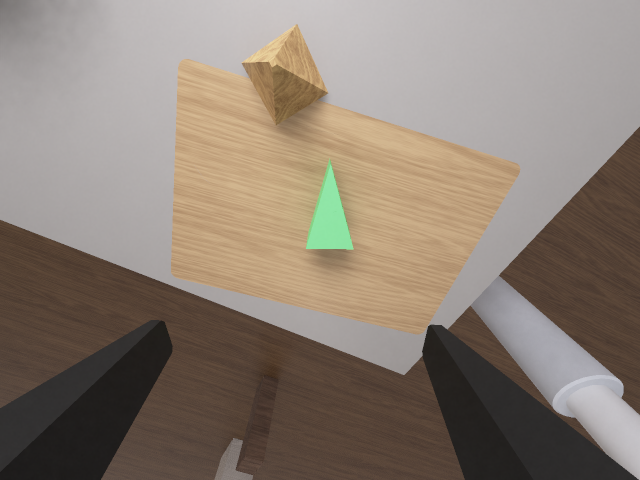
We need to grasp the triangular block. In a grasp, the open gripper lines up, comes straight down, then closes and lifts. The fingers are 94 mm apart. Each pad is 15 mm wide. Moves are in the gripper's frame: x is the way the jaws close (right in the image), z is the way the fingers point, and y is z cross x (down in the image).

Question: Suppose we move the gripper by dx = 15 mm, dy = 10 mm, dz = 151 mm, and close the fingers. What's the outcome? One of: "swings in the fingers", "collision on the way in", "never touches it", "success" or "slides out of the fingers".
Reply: success

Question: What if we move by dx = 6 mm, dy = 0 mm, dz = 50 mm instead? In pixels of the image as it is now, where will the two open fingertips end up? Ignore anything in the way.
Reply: (231, 265) and (402, 268)

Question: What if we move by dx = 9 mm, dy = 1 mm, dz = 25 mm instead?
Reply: (218, 296) and (423, 299)

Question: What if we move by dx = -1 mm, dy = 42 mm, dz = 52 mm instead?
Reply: (230, 321) and (380, 324)

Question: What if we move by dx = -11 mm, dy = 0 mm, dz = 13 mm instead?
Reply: (160, 309) and (385, 313)
